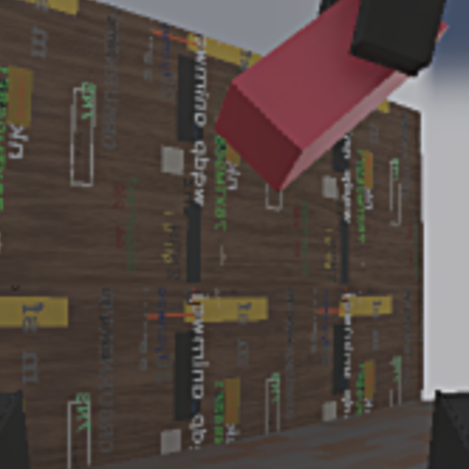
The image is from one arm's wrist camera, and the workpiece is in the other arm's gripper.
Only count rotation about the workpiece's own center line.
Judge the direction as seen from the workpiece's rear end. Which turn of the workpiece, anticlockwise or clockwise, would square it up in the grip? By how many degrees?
14° anticlockwise
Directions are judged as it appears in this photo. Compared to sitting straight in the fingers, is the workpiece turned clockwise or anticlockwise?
anticlockwise
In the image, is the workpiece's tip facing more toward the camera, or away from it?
toward
